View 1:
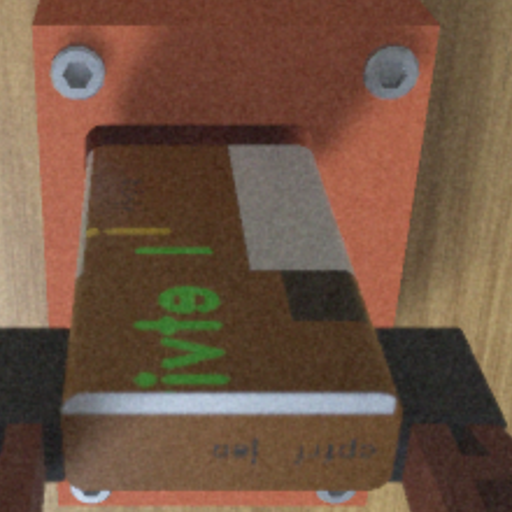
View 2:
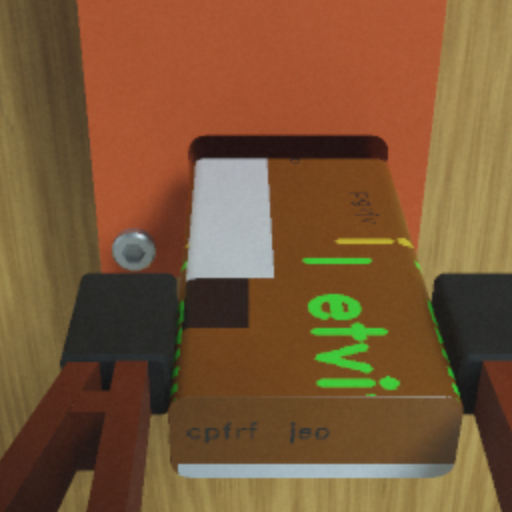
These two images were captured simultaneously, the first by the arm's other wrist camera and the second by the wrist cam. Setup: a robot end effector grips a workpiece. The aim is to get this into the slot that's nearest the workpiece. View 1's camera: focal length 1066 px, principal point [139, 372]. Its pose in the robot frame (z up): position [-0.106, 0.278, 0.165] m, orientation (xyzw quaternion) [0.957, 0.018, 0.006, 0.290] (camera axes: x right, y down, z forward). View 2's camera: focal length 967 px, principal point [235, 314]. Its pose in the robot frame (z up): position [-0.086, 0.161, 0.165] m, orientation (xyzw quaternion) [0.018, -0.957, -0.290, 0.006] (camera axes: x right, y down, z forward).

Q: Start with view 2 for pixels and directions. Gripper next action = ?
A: It's lined up and straight, so guide it straight in.
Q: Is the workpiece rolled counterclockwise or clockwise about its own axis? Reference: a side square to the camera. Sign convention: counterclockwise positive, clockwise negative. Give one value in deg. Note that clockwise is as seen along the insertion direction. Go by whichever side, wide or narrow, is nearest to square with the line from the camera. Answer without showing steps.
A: -7.0
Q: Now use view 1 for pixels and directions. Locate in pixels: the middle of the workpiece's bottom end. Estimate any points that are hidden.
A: [199, 184]
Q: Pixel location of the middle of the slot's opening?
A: [197, 166]
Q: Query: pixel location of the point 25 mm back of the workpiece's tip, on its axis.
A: [210, 280]
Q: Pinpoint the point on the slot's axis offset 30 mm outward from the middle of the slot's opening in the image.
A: [209, 275]
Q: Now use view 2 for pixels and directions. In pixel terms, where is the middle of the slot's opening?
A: [287, 171]
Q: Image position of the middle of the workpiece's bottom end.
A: [289, 192]
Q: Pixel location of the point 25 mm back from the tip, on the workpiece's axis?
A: [298, 283]
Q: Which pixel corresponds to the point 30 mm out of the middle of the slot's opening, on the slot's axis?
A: [298, 276]
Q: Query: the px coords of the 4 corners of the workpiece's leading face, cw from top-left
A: [189, 158], [390, 158], [384, 224], [191, 224]
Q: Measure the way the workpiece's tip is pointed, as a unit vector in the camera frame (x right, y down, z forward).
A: [0.00, -0.55, 0.83]
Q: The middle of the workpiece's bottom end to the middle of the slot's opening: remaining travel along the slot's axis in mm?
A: 6.4 mm
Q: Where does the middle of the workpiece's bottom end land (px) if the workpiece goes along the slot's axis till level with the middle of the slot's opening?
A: [287, 173]
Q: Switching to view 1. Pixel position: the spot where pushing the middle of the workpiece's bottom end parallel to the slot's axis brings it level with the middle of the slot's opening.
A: [197, 164]
